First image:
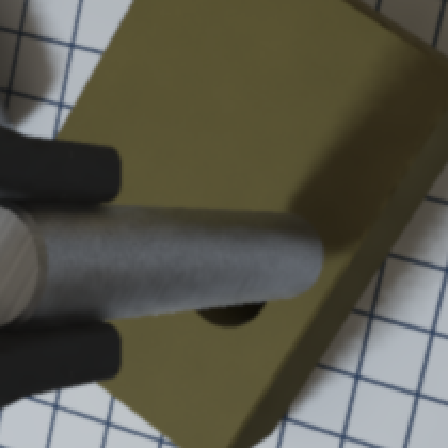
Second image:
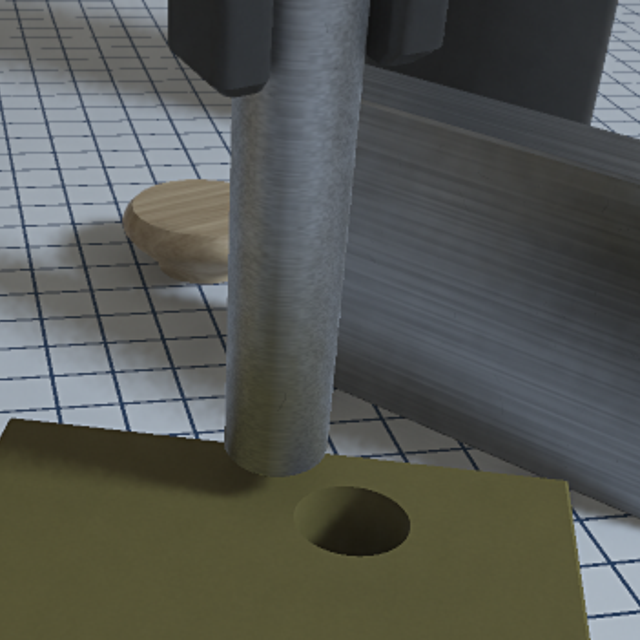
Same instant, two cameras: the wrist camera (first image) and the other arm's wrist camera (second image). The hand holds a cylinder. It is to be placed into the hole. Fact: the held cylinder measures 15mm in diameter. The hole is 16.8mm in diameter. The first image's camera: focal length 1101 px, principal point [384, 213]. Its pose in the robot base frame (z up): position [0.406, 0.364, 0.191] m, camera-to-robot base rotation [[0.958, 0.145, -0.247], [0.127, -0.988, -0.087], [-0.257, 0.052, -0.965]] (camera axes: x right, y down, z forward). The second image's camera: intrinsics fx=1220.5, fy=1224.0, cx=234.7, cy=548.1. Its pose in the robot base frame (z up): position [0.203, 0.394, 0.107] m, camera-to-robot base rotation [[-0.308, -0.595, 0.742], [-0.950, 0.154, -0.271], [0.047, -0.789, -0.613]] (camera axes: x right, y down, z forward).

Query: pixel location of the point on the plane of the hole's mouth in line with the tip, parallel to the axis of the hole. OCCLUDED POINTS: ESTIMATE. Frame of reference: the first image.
[296, 252]

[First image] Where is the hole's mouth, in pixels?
[227, 282]

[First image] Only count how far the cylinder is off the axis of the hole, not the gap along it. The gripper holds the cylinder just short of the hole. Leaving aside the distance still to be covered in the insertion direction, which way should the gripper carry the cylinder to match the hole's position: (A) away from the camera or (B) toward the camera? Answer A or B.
A

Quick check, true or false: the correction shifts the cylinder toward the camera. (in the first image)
False

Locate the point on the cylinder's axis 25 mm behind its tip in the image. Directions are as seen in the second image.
[284, 299]

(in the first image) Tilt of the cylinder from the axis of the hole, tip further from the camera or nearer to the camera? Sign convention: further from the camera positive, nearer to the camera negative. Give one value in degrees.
-4

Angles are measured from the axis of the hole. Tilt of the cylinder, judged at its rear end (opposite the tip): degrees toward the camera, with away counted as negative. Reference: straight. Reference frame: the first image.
-4°

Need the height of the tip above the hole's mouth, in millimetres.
5.6

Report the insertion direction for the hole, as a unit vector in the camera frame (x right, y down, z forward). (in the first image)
[0.26, -0.05, 0.97]

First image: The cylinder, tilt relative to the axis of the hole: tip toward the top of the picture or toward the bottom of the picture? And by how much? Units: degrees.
5° down

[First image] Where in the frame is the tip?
[285, 255]

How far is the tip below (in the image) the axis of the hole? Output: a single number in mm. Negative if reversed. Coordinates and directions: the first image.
-2.0

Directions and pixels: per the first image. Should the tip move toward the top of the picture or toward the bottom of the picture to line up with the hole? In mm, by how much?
2.0 mm down

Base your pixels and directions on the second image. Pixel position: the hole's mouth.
[351, 520]

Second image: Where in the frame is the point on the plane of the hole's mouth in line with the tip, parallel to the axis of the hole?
[272, 478]

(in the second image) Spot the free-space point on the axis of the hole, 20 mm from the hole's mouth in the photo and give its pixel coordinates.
[367, 398]

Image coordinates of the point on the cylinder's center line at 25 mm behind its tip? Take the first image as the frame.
[216, 257]

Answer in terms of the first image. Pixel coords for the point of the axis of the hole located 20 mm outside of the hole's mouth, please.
[179, 295]

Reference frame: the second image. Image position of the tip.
[275, 446]

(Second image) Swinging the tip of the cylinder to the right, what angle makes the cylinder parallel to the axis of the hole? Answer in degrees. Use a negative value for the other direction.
-1

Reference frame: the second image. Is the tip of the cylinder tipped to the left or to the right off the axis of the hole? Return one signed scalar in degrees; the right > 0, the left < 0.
1

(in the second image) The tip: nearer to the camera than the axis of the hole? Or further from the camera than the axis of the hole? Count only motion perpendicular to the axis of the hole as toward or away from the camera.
further

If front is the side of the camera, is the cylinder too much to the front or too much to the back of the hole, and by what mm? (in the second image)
Too much to the back, 8.4 mm.
